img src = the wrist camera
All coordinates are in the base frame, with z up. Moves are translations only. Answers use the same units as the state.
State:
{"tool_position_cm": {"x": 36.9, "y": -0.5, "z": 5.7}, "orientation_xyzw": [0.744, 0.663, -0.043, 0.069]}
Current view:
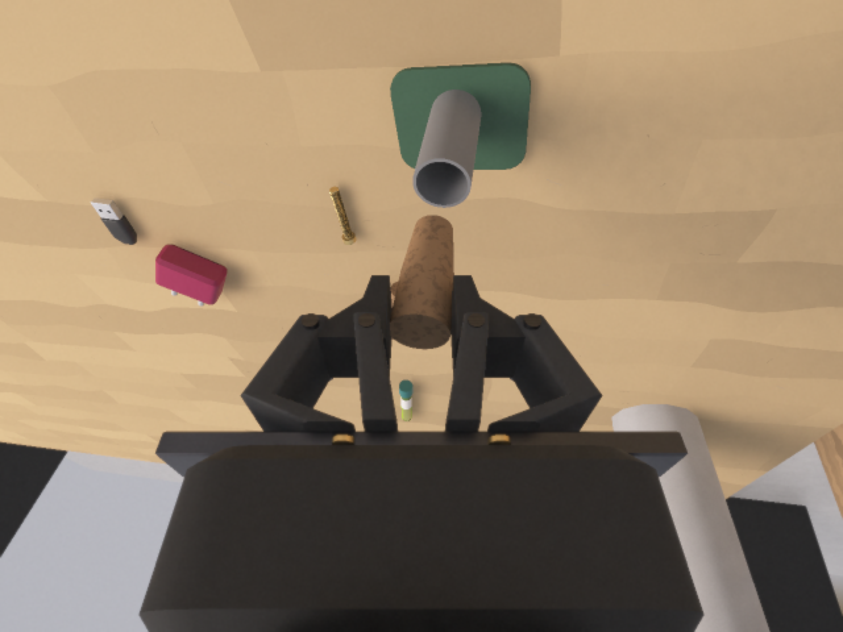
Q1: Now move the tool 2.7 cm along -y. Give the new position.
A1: {"x": 36.9, "y": -3.2, "z": 5.7}
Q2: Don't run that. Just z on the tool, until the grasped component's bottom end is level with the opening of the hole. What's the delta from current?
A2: {"x": 0.0, "y": 0.0, "z": -1.3}
